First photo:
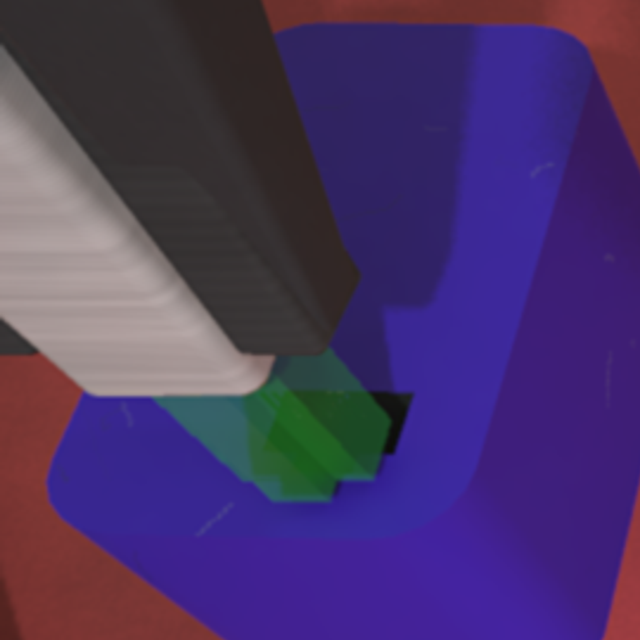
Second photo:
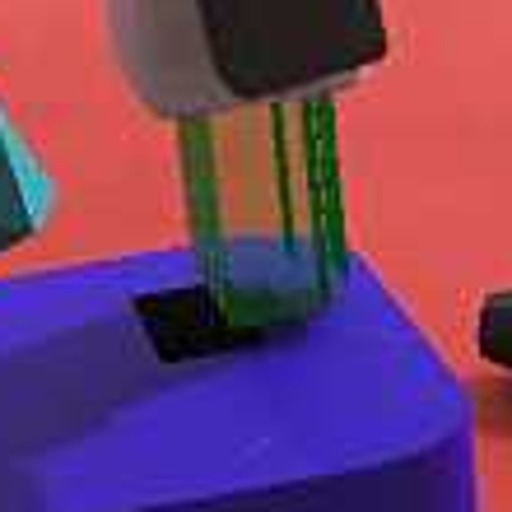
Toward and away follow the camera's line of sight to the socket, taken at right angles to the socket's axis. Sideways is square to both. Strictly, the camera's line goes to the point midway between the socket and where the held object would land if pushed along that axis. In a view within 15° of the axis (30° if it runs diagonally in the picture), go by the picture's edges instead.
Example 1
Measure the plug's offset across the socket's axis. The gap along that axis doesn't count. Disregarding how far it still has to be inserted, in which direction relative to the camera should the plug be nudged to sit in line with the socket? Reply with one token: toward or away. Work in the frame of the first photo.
away

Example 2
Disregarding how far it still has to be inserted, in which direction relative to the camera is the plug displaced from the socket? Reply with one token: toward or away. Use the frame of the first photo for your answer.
toward

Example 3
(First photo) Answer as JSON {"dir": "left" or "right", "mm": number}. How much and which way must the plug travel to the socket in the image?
{"dir": "right", "mm": 3}

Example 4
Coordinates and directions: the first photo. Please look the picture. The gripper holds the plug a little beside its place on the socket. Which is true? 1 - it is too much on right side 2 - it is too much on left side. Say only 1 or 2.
2
